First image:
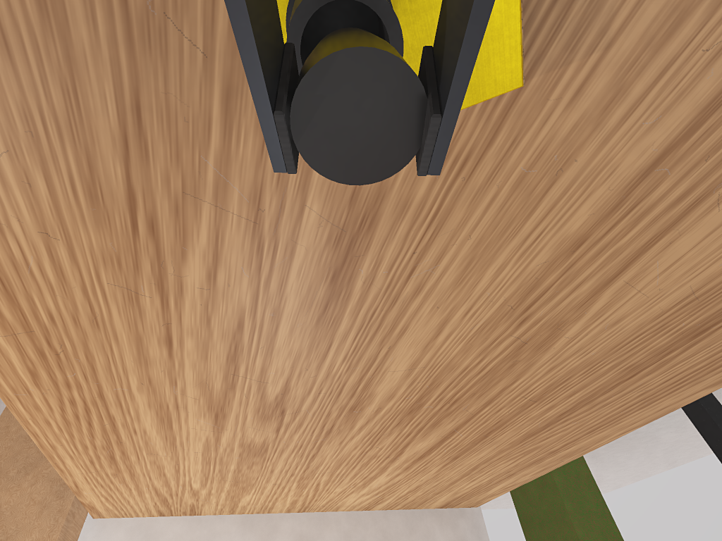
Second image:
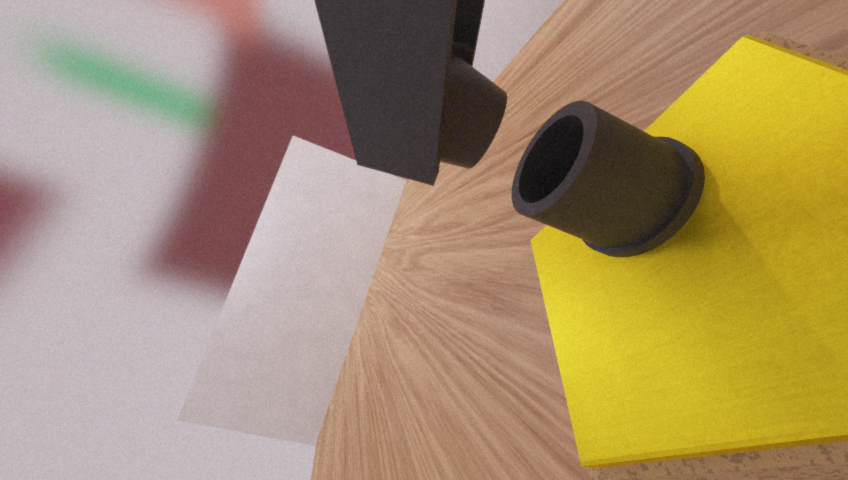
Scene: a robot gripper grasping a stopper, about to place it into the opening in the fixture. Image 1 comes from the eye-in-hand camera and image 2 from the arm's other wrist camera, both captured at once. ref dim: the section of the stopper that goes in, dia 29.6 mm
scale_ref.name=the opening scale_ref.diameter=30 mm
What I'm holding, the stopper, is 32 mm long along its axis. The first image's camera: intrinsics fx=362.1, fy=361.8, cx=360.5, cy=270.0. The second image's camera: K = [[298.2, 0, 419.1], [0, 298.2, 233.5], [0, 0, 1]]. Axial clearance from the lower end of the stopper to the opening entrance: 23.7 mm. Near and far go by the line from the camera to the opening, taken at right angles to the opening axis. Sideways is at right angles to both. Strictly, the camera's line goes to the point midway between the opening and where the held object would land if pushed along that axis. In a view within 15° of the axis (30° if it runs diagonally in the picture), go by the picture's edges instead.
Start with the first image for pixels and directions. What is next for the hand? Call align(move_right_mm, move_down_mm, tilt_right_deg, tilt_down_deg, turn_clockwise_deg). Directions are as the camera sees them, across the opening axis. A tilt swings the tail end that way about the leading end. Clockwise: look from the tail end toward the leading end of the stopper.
align(-0.1, 0.1, 0, 0, 0)
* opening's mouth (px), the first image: (345, 54)
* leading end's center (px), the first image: (350, 78)
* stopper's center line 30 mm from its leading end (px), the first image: (359, 122)
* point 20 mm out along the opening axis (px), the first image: (349, 74)
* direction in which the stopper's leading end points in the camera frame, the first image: [-0.09, -0.71, 0.70]
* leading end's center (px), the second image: (484, 131)
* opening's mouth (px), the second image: (546, 160)
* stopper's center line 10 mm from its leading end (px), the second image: (455, 118)
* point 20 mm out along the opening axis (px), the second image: (494, 135)
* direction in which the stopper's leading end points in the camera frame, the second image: [0.92, 0.33, 0.21]
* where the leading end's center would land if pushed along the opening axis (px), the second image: (547, 160)
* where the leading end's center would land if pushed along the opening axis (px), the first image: (345, 53)
